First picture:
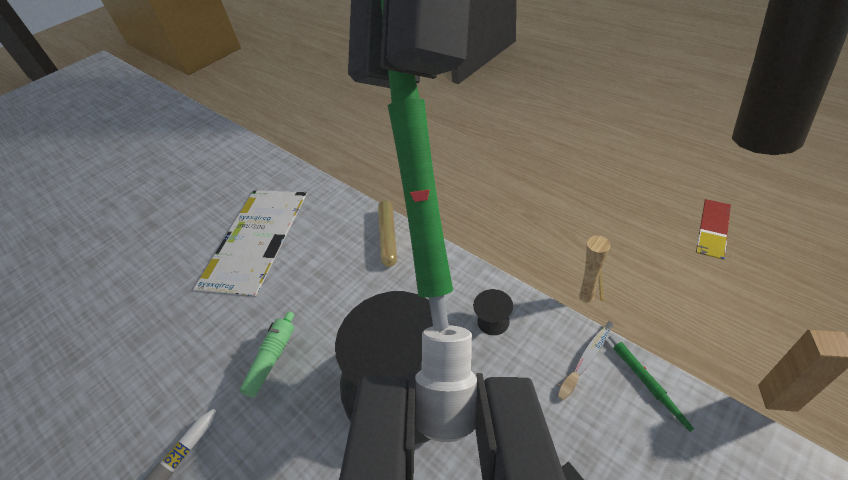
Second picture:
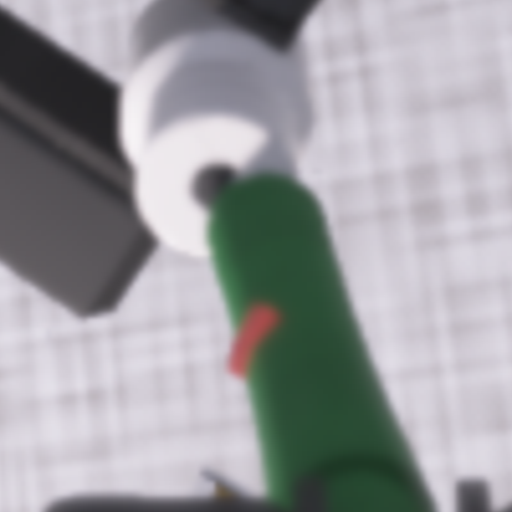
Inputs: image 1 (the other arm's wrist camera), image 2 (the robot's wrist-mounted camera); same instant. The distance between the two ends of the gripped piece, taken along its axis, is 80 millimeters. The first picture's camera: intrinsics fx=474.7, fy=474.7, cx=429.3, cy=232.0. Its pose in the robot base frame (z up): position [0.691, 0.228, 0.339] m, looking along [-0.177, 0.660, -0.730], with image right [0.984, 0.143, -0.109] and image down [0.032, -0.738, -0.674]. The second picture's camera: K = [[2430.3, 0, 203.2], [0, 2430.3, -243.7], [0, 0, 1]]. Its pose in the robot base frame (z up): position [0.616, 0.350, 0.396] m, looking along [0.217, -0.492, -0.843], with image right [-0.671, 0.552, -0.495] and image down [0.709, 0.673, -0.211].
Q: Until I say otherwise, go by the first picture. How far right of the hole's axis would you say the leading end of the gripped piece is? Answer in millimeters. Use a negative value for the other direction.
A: -1
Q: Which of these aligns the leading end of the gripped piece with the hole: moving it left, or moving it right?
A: right
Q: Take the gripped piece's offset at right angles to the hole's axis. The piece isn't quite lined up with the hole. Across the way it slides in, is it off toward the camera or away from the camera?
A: away
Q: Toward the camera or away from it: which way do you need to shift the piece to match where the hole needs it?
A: Toward
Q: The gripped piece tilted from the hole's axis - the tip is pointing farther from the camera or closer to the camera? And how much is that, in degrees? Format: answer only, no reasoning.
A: farther, 1 deg
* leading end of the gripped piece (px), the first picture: (441, 327)
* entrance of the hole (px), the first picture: (446, 332)
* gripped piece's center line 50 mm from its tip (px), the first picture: (408, 117)
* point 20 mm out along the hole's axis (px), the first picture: (448, 248)
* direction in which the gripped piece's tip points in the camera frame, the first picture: [0.15, 0.98, 0.11]
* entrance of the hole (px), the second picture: (218, 187)
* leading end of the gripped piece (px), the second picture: (254, 190)
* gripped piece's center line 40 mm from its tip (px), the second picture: (324, 422)
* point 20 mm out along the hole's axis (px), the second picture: (220, 330)
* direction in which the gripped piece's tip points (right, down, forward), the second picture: [-0.08, -0.15, 0.99]
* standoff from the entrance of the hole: 0 mm
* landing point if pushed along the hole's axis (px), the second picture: (253, 187)
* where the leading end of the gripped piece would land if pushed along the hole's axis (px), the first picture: (441, 329)
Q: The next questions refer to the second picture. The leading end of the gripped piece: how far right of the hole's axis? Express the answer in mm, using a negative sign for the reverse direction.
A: 3
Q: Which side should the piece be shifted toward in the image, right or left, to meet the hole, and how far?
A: Left, 3 mm
